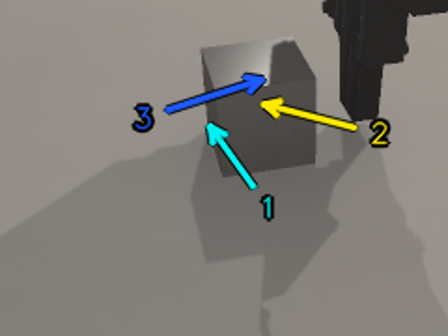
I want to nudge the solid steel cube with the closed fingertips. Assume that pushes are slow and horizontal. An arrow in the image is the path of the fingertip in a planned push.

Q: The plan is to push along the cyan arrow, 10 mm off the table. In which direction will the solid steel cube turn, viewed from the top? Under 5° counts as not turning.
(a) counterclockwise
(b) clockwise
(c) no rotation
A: b
